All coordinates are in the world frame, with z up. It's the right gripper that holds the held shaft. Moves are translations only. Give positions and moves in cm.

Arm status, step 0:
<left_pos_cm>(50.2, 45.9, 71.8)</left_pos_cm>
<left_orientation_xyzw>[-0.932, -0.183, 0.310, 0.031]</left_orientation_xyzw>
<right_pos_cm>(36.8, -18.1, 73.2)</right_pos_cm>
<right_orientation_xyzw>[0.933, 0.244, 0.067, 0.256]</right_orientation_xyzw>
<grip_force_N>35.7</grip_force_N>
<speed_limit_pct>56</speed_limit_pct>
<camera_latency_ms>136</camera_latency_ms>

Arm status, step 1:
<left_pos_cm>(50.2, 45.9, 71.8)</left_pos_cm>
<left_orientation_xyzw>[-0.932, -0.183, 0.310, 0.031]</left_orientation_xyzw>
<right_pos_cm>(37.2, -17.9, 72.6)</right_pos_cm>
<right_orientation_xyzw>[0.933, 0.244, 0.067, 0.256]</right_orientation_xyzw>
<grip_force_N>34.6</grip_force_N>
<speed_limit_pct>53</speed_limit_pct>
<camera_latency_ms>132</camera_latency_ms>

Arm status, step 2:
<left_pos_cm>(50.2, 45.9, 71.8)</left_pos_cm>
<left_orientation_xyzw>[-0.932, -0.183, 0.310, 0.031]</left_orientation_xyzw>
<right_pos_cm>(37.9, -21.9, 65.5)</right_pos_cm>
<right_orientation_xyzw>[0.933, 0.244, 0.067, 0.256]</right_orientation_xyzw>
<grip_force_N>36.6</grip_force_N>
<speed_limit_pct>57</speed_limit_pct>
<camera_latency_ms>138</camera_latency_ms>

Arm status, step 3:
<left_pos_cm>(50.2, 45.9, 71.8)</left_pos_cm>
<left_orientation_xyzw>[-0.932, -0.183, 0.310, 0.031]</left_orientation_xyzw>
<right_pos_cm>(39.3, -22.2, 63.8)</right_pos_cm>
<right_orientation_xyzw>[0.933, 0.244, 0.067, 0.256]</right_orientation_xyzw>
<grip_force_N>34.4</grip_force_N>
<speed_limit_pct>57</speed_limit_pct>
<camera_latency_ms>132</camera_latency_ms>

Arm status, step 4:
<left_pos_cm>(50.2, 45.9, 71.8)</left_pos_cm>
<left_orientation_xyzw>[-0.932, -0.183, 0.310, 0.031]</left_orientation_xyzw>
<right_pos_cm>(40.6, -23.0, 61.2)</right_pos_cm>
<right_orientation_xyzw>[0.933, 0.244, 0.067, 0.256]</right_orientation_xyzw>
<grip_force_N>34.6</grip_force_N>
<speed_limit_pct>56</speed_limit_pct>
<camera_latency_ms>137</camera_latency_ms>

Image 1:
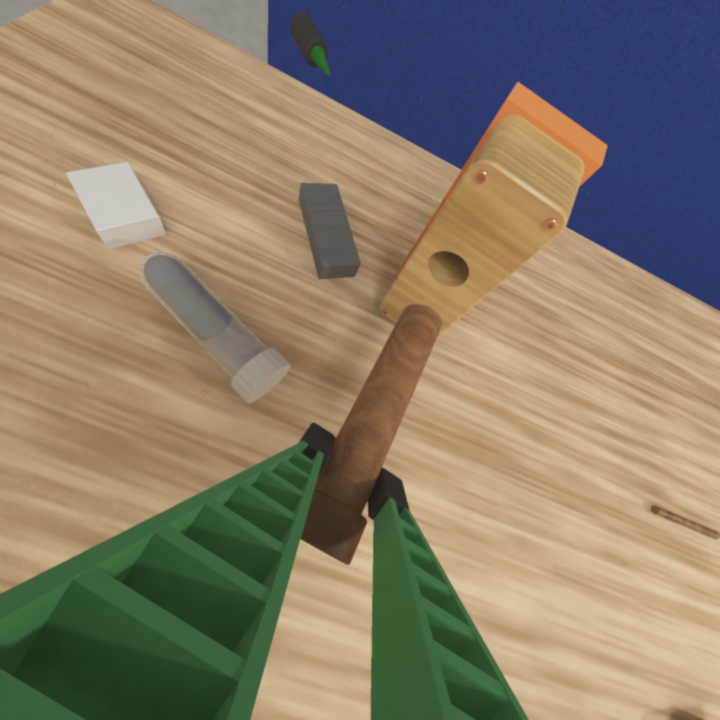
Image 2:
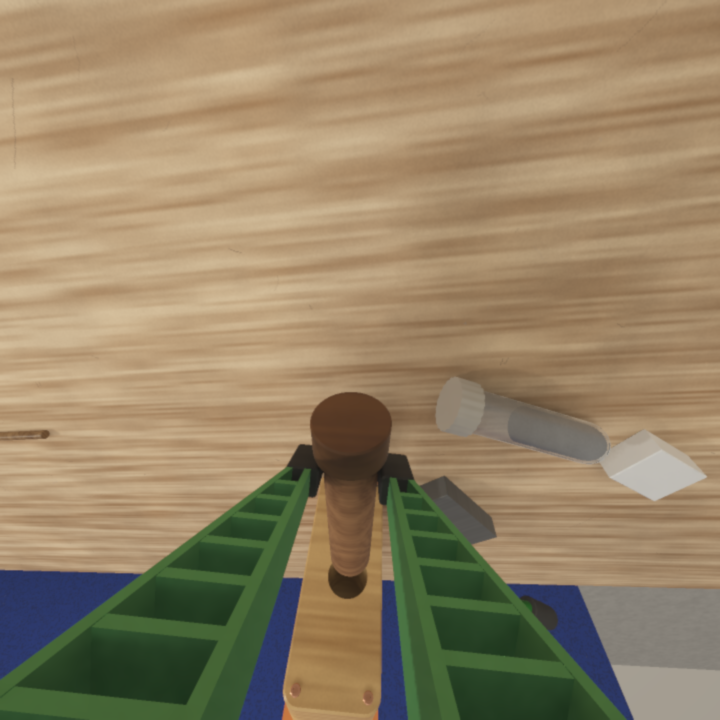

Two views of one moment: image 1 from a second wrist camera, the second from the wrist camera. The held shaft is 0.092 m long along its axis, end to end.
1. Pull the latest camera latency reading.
137 ms
